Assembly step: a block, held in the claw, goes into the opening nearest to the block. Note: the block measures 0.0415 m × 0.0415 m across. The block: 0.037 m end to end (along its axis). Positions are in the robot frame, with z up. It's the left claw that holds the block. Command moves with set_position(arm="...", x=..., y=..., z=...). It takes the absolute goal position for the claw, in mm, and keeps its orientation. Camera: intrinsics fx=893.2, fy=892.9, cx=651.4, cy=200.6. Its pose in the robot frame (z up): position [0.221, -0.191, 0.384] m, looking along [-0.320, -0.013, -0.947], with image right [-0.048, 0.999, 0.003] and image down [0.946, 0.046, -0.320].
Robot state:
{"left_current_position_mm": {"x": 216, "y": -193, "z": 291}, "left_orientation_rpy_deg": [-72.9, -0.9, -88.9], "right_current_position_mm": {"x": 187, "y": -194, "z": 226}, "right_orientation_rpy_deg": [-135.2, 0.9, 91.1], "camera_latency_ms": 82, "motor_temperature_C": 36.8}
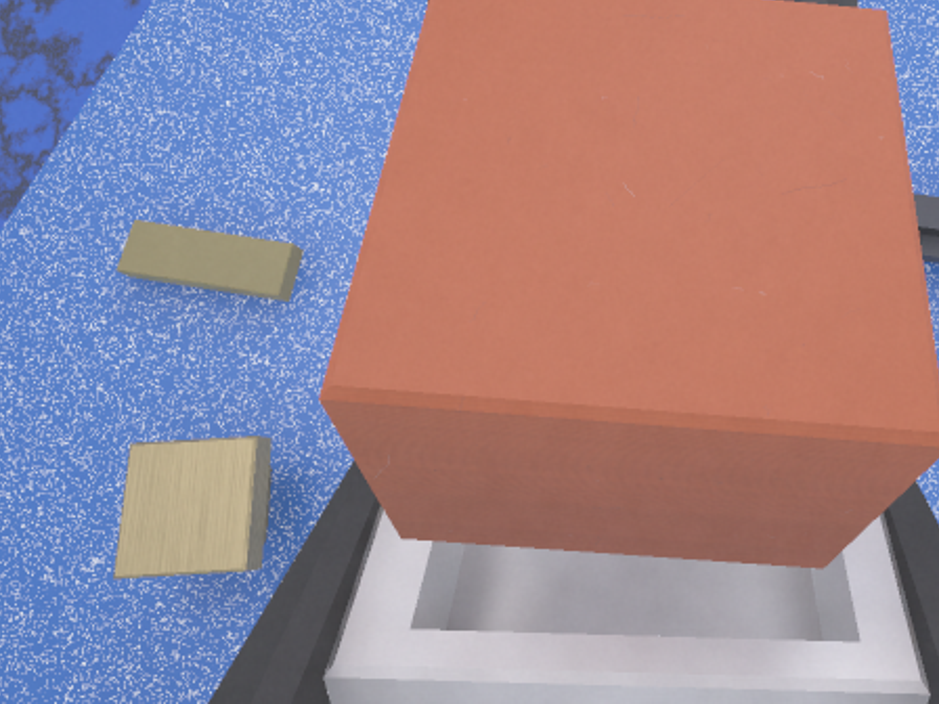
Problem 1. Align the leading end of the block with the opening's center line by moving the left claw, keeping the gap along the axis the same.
set_position(arm="left", x=213, y=-191, z=288)
